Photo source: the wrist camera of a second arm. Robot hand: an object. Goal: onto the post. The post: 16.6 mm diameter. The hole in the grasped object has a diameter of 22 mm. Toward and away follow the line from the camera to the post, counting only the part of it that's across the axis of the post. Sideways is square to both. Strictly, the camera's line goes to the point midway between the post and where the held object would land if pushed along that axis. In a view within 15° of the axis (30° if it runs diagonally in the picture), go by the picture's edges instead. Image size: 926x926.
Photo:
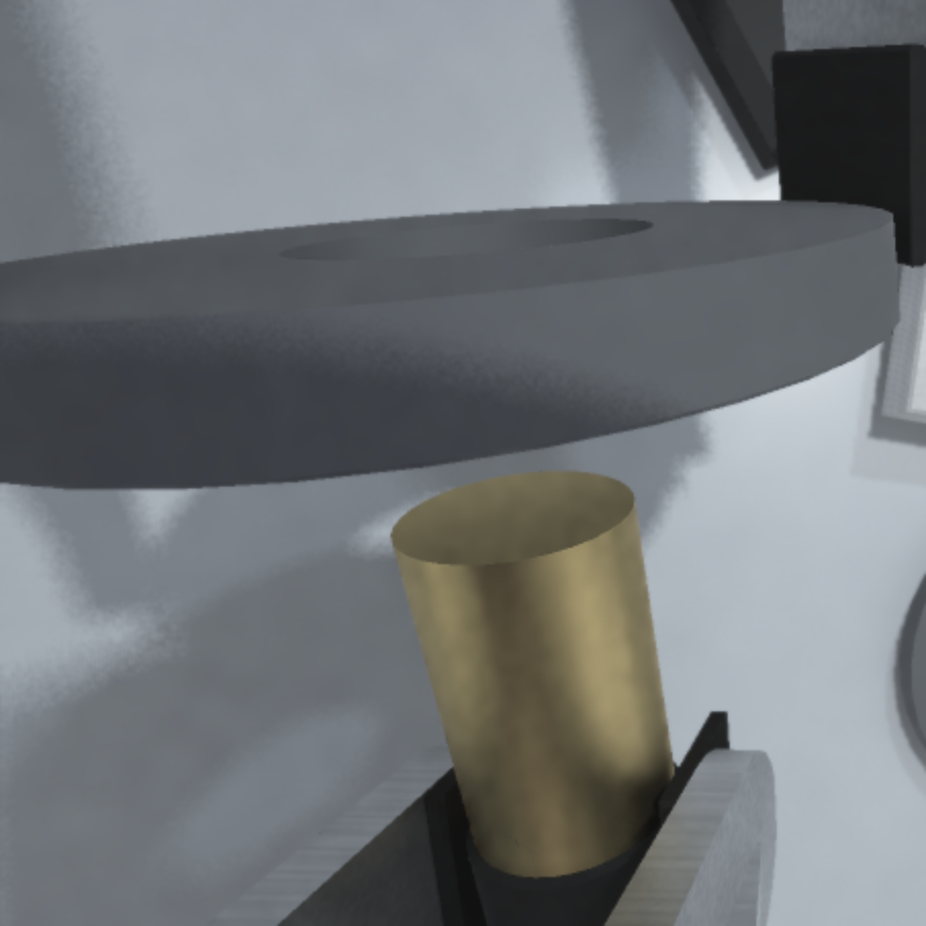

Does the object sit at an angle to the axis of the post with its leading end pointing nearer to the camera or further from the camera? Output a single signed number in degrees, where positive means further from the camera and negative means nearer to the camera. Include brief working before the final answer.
If it were straight, the object would be seen about 77° from end-on
It's seen about 80° from end-on
Its rear end leans 80 - 77 = 3° further from the camera, so its leading end points nearer to the camera
=> -3
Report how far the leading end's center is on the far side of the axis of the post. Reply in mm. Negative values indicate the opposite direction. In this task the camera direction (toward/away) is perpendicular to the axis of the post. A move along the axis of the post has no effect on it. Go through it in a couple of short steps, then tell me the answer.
Leading end at (507, 339), post at (518, 512)
Gap along the axis ≈ 13.5 mm
Pushed straight on, it lands at (541, 514)
Its miss has a component of 5.1 px nearer to the camera
Scale that way ≈ 5.15 px/mm
Offset = 5.1 / 5.15 = 1.0 mm
=> -1.0
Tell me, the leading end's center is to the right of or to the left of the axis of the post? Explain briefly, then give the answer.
Leading end at (507, 339), post at (518, 512)
Gap along the axis ≈ 13.5 mm
Pushed straight on, it lands at (541, 514)
Its miss has a component of 21.6 px to the right
Scale that way ≈ 14.72 px/mm
Offset = 21.6 / 14.72 = 1.5 mm
=> right
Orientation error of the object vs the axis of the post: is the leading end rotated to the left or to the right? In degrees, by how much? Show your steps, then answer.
Leading end at (507, 339)
10 mm back along its center line: (470, 189)
If it were straight, that would be at (477, 189)
The difference has a component of 7.6 px to the left
At about 17.34 px/mm, that's 7.6 / 17.34 = 0.4 mm
Its rear end leans asin(0.4 / 10) = 2° that way, so its leading end points to the right
=> right, 2 degrees
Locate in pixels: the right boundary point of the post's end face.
(633, 493)
